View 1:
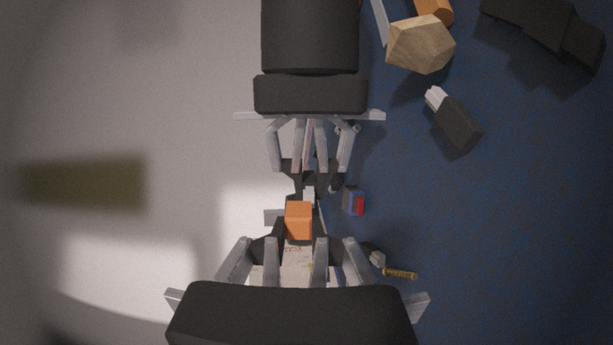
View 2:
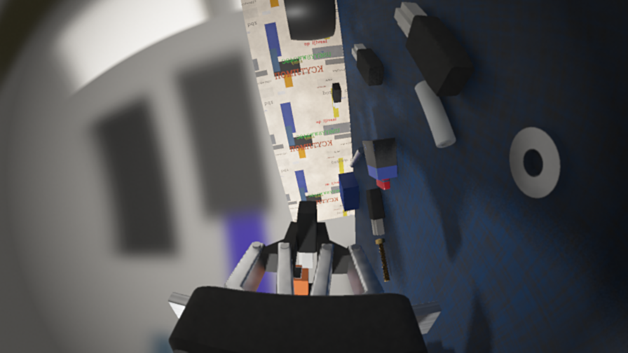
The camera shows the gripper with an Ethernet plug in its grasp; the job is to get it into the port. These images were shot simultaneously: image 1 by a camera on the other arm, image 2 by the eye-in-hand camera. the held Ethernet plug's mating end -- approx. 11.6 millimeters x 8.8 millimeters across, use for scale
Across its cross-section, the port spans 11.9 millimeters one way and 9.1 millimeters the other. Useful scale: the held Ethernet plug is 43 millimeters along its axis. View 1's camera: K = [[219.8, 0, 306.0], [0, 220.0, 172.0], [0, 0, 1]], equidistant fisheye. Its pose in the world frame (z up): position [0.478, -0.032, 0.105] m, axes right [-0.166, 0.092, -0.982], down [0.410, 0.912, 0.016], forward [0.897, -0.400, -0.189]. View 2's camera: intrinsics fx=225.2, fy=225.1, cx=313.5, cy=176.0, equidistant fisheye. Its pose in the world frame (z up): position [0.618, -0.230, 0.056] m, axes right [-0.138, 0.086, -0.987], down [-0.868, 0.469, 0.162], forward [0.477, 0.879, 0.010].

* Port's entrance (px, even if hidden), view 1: (299, 211)
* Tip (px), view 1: (310, 201)
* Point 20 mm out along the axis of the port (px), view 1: (300, 198)
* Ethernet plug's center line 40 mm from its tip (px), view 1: (308, 178)
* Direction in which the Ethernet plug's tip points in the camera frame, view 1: [0.01, 0.42, -0.91]
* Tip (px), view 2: (307, 262)
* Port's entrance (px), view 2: (296, 272)
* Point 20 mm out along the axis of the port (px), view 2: (295, 249)
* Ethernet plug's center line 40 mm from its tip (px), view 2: (307, 211)
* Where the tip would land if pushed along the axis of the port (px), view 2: (307, 274)
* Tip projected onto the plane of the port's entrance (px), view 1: (310, 209)
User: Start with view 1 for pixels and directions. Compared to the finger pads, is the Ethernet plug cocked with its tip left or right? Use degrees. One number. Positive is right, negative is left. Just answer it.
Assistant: 0
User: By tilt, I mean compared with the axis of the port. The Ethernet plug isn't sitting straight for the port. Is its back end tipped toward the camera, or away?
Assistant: Toward
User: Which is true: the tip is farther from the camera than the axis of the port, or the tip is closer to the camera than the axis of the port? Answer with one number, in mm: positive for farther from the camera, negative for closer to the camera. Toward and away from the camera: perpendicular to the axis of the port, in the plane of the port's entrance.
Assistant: -2.0
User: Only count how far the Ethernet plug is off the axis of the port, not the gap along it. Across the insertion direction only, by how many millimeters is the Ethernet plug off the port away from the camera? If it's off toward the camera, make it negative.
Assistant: -2.0 mm
